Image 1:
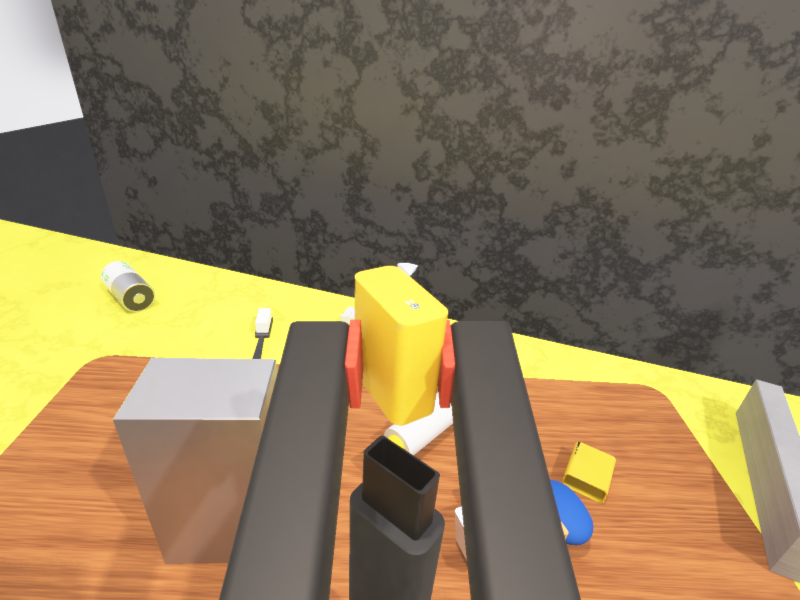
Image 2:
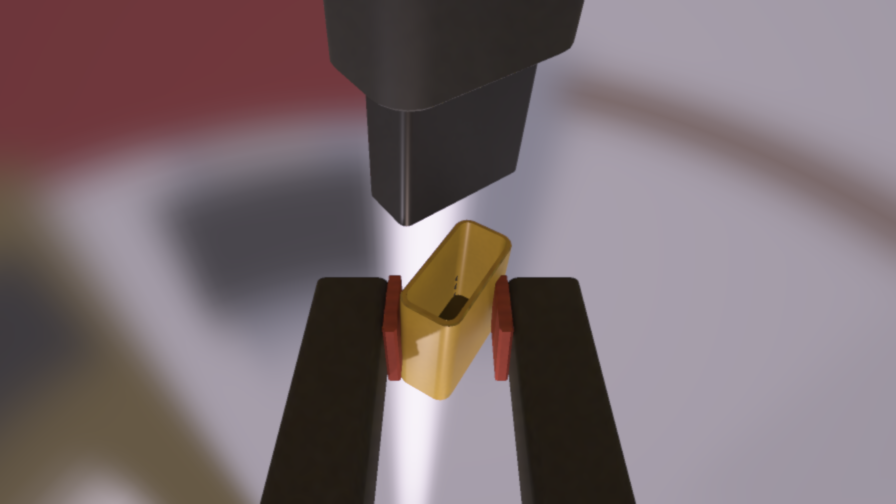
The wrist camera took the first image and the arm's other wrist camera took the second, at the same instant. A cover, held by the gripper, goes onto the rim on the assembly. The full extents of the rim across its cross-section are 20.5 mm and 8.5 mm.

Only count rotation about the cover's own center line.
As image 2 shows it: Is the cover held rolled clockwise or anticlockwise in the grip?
Clockwise

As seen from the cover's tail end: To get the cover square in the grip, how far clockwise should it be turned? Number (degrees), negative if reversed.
+30

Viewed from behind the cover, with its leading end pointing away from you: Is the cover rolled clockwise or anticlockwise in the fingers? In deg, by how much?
Anticlockwise, 30°
